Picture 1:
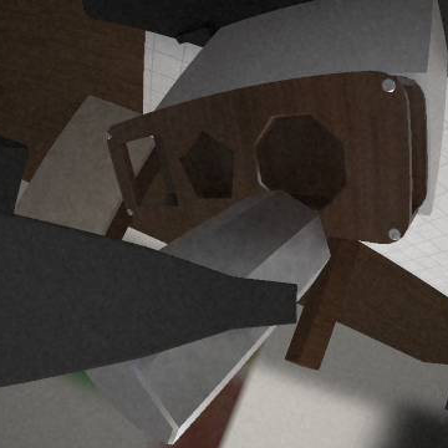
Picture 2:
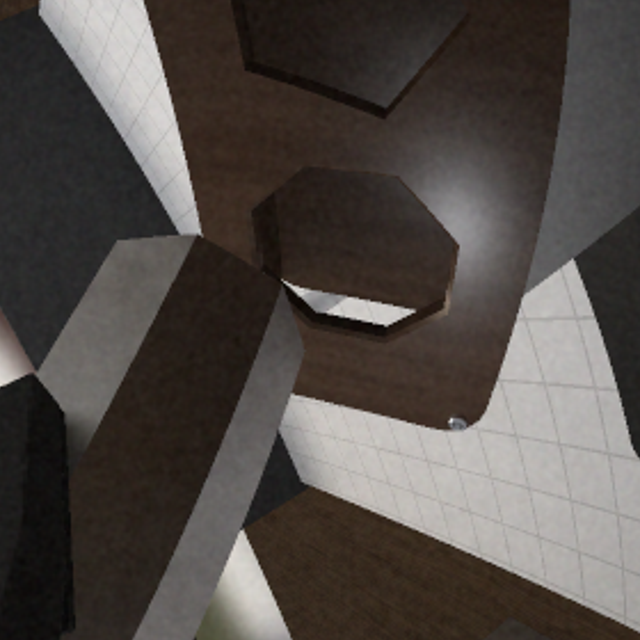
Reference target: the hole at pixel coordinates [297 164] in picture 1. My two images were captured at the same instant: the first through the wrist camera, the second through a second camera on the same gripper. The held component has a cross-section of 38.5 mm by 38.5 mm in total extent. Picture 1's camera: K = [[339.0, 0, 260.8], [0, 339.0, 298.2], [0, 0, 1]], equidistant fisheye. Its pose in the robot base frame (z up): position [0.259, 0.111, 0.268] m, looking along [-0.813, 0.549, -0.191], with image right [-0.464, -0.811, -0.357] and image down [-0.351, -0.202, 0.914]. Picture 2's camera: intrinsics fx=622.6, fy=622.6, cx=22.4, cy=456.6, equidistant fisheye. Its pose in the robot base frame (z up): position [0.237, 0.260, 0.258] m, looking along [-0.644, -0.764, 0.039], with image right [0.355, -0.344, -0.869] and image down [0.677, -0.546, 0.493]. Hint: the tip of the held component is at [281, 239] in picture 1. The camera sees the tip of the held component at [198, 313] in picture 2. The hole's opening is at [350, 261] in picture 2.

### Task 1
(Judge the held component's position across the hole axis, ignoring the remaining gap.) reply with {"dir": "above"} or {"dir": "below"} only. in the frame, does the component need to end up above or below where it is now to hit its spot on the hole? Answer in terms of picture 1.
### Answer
{"dir": "above"}

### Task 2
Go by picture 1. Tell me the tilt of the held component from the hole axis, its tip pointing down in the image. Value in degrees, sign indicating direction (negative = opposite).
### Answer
-1

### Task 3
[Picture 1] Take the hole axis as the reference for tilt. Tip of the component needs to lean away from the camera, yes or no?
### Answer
No

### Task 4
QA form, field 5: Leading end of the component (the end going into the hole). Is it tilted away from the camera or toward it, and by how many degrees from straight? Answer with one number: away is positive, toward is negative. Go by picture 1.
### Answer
2°

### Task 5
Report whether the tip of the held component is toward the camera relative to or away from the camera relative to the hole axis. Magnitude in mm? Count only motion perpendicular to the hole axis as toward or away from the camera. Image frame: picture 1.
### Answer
Away, 11.3 mm

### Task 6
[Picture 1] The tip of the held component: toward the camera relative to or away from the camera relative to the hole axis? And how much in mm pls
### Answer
Away, 11.3 mm

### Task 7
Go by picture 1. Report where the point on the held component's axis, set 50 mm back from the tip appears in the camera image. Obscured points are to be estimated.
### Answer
[194, 313]

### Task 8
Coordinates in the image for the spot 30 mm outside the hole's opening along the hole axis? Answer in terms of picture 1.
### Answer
[253, 184]

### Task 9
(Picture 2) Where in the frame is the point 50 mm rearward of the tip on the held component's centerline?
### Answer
[81, 552]

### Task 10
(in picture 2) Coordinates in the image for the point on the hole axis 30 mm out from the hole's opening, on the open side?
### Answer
[317, 375]

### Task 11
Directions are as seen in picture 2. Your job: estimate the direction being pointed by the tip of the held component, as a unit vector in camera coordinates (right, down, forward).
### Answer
[0.47, -0.82, 0.32]

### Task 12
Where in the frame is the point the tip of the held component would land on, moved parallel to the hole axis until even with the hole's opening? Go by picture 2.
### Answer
[230, 247]

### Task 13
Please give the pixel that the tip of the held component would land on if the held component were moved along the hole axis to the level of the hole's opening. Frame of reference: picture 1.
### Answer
[306, 221]

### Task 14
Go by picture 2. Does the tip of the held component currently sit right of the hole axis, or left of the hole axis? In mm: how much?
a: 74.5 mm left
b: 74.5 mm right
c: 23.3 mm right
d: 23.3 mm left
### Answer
d

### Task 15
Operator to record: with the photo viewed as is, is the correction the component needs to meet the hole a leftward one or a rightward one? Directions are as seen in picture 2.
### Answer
Rightward
